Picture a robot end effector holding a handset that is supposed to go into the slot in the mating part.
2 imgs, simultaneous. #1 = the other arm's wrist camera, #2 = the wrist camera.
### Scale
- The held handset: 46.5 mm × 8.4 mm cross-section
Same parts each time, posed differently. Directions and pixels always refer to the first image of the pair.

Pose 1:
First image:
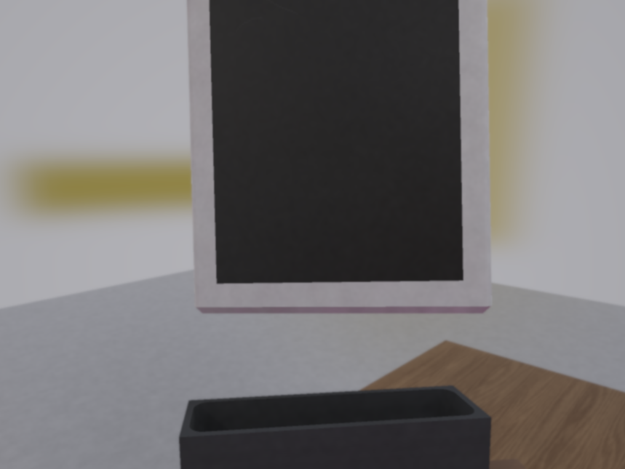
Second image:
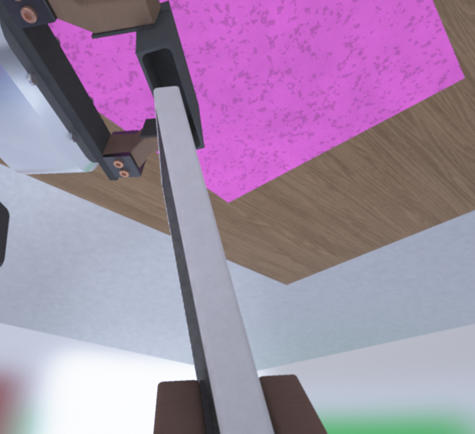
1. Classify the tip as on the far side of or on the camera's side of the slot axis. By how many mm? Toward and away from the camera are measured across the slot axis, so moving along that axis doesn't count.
camera's side, 3.1 mm

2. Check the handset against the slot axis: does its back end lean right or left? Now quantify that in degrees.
left, 1°

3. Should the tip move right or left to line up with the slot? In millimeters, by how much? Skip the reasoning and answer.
left, 0.8 mm

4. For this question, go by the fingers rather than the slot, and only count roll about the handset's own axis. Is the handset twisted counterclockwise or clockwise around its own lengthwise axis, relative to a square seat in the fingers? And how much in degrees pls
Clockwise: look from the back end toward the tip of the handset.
counterclockwise, 3°
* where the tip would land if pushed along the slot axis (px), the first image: (336, 416)
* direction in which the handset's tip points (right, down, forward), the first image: [0.02, 1.00, 0.02]
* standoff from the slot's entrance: 18.5 mm

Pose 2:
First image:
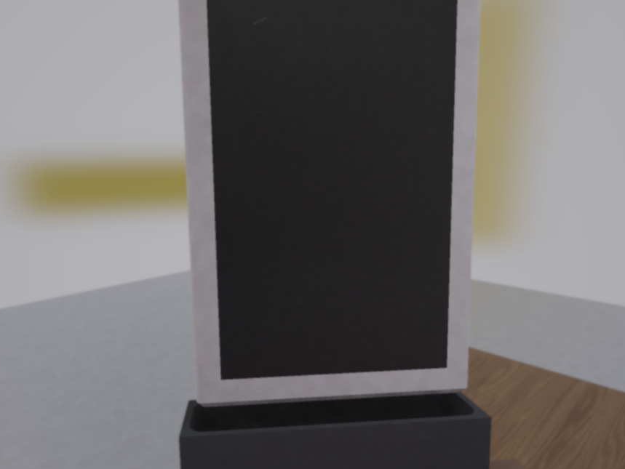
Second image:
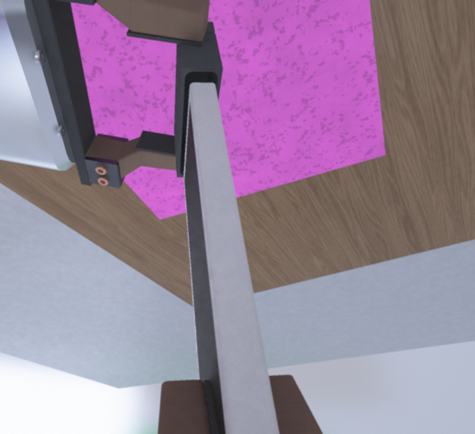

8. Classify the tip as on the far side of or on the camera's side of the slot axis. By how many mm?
0.0 mm

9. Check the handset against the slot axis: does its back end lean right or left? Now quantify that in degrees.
0°

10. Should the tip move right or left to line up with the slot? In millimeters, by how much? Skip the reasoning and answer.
0.0 mm

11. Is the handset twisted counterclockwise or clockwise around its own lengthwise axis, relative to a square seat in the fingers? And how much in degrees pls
0°
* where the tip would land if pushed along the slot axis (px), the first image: (331, 408)
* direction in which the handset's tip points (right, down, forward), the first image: [0.02, 0.99, 0.12]
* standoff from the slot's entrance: 3.0 mm

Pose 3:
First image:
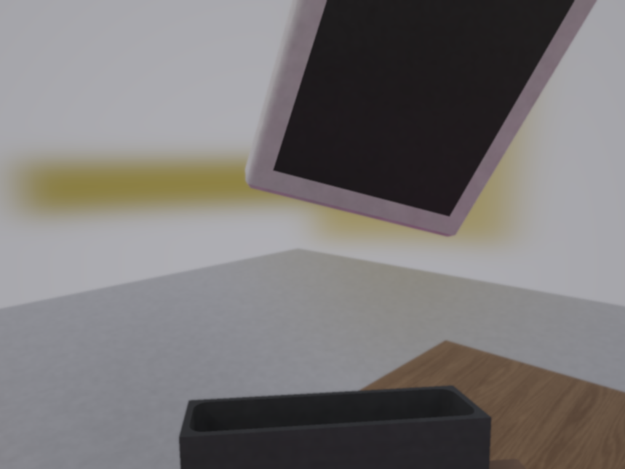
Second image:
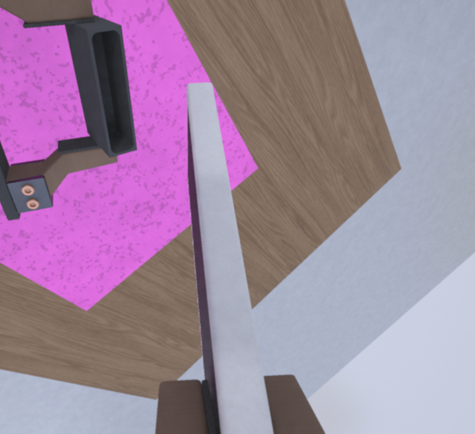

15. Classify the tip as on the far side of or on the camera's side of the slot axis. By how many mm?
far side, 19.4 mm

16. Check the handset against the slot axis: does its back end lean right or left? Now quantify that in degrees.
right, 22°

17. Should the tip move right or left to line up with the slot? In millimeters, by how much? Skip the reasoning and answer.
left, 3.9 mm

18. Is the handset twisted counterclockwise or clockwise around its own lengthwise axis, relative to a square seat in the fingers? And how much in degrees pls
counterclockwise, 3°
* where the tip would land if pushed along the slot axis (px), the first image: (351, 369)
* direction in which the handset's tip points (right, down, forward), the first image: [-0.30, 0.80, 0.52]
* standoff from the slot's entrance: 35.4 mm

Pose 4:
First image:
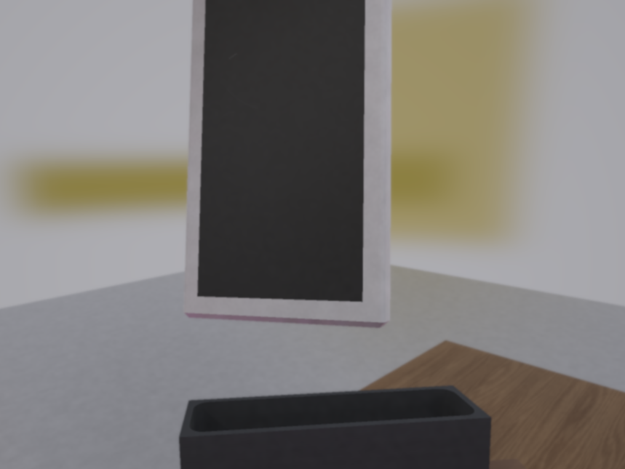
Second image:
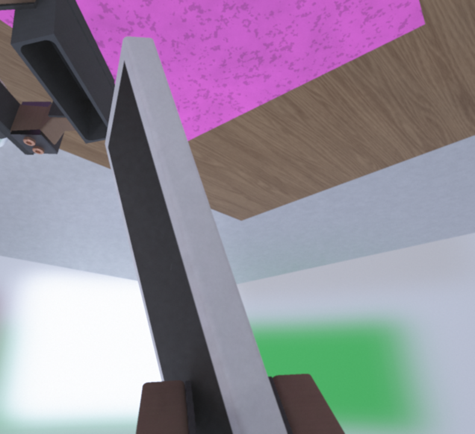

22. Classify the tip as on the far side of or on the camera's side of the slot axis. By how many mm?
far side, 19.9 mm

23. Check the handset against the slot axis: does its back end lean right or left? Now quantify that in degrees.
right, 2°

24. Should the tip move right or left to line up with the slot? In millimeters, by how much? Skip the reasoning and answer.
right, 9.8 mm

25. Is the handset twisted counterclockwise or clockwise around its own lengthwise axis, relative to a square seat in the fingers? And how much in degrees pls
clockwise, 14°
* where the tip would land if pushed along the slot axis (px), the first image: (281, 367)
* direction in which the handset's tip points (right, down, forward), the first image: [-0.02, 1.00, -0.05]
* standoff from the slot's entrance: 10.6 mm

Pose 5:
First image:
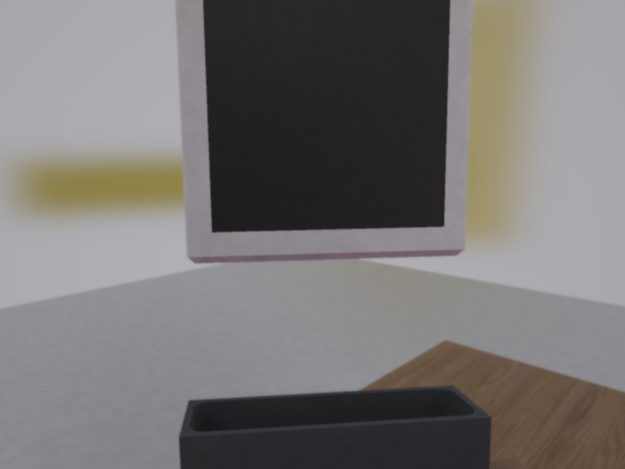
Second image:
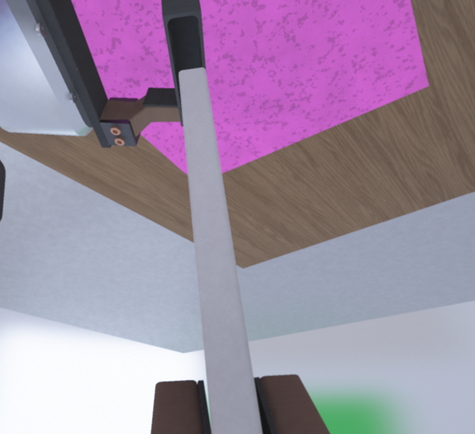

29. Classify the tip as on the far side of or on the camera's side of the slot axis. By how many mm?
far side, 1.0 mm

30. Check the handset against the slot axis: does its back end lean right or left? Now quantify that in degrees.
0°

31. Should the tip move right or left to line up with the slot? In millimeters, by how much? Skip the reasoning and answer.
right, 0.8 mm

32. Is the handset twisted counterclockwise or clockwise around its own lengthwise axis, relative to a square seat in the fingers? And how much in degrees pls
counterclockwise, 10°
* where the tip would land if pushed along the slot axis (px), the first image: (326, 405)
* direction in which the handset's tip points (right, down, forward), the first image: [0.02, 0.99, 0.12]
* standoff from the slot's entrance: 26.9 mm

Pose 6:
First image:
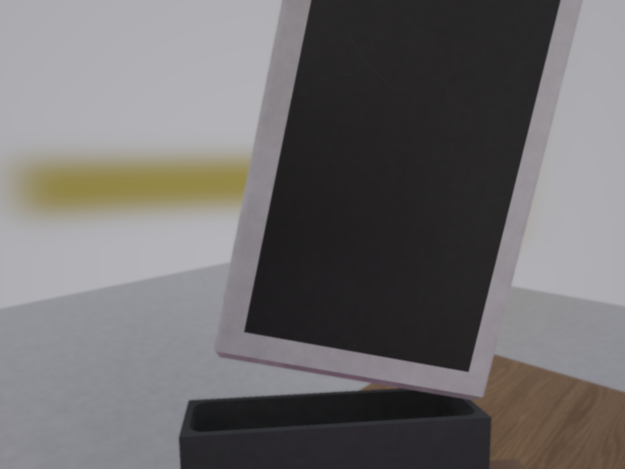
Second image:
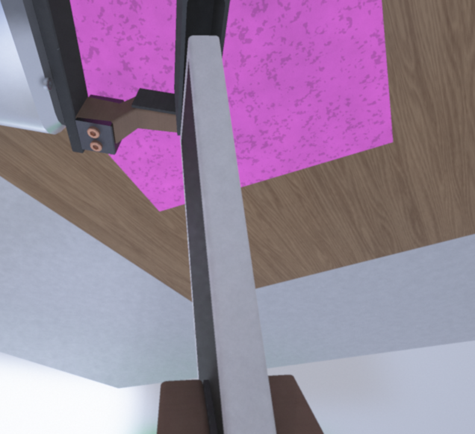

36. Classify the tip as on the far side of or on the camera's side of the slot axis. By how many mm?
camera's side, 1.1 mm

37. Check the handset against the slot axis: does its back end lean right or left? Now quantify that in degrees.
right, 12°

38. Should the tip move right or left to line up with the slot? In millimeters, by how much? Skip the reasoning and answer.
left, 2.7 mm

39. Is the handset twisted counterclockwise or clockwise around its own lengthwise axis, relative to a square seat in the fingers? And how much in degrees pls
0°
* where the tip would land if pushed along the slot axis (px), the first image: (346, 411)
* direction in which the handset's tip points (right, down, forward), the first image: [-0.20, 0.98, 0.08]
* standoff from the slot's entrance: 7.0 mm
